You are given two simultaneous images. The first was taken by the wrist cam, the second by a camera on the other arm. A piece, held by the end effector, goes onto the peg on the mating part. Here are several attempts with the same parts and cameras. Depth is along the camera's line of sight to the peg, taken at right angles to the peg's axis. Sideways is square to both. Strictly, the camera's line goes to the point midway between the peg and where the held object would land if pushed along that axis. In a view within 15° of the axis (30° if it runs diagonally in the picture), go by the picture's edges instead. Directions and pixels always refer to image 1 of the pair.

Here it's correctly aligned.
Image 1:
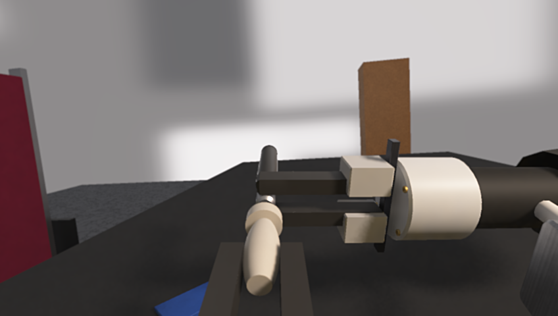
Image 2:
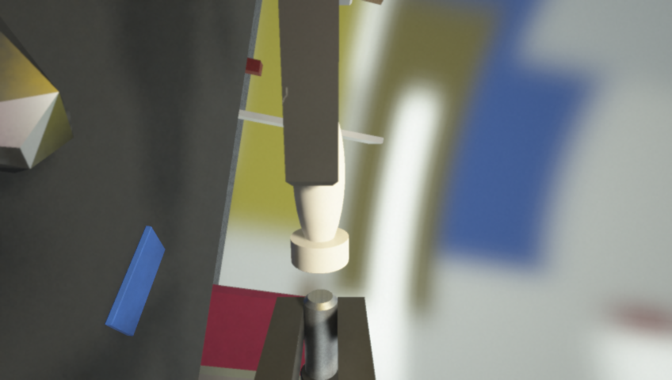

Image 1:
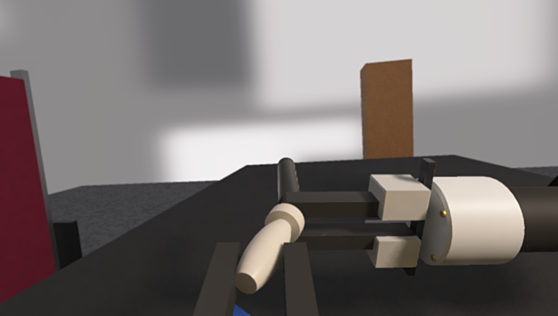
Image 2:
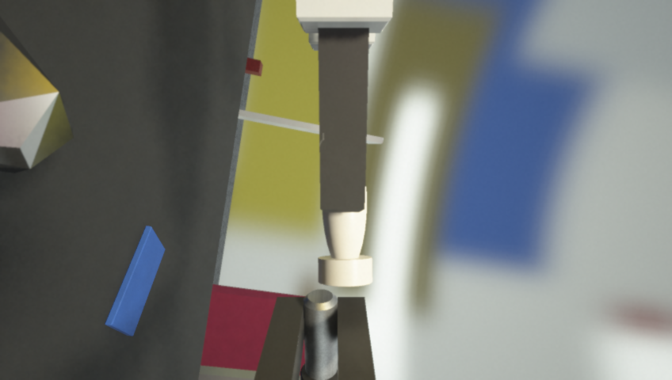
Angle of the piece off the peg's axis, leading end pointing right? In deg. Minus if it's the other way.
+21
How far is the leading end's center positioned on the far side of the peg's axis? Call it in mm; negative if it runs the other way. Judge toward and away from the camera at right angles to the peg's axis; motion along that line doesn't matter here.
-11
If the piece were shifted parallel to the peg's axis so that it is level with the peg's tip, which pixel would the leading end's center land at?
(287, 216)
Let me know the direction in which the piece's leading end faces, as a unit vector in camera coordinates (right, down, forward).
[0.34, -0.29, 0.89]

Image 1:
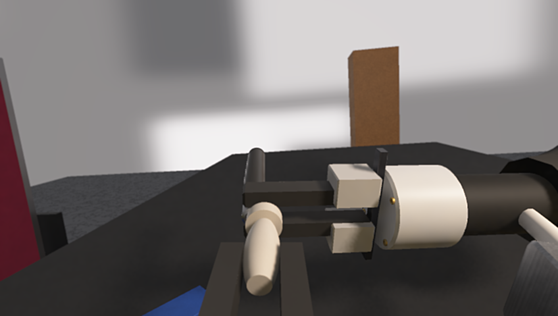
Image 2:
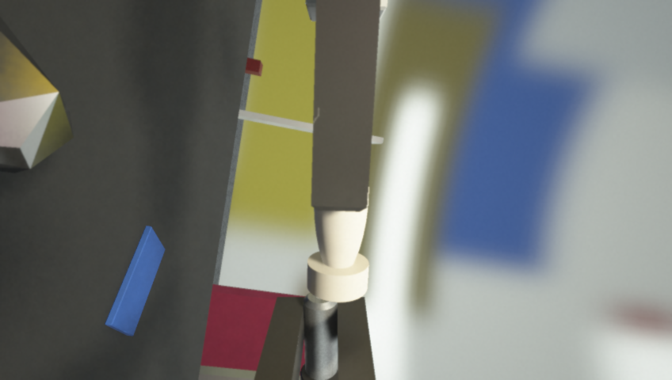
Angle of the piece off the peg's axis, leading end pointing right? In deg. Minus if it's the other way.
+2
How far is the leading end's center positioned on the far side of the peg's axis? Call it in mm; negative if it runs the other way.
-7
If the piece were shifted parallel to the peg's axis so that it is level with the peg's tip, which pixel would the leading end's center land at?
(264, 210)
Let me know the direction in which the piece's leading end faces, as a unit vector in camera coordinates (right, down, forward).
[-0.01, -0.30, 0.95]

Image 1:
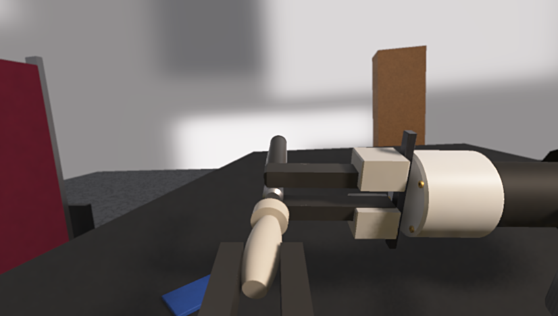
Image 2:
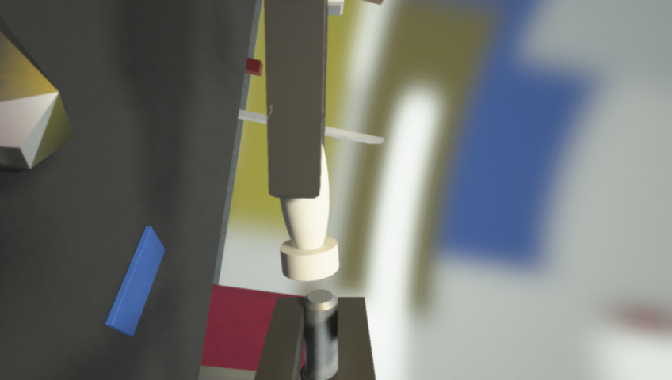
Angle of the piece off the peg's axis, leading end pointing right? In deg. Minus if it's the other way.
+4
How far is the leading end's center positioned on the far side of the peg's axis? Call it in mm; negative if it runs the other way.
+4
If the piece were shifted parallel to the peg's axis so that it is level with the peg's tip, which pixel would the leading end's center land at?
(272, 203)
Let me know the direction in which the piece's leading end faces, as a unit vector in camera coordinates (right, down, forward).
[0.10, -0.40, 0.91]

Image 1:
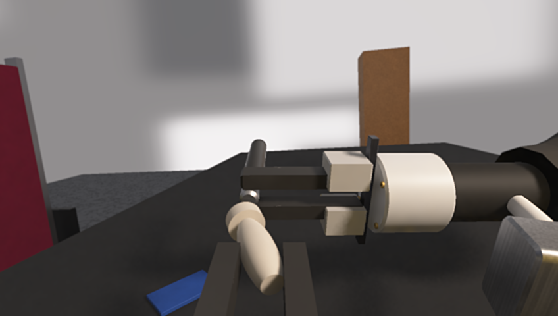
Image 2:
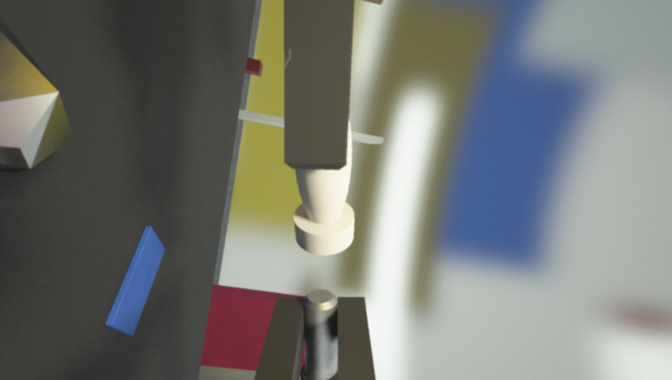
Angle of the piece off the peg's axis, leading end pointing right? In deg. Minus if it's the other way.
-18
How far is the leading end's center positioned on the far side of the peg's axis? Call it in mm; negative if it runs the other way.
-2
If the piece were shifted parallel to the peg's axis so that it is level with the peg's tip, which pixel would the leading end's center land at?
(247, 198)
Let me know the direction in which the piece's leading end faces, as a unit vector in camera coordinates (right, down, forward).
[-0.33, -0.32, 0.89]

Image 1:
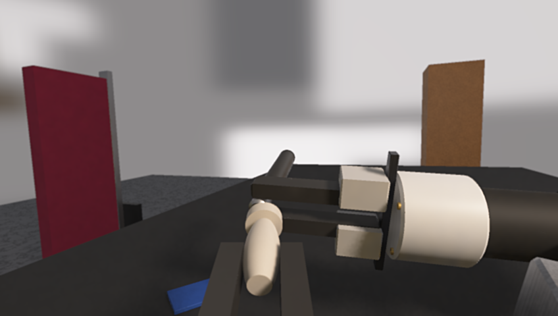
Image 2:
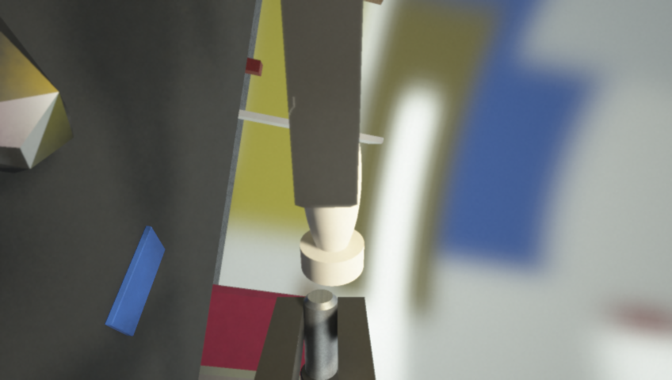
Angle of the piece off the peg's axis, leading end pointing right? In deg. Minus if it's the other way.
-11
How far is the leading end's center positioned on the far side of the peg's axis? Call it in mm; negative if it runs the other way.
-9
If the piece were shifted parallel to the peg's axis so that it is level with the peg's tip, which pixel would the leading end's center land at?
(271, 204)
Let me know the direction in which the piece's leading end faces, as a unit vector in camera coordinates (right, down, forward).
[-0.01, -0.30, 0.95]
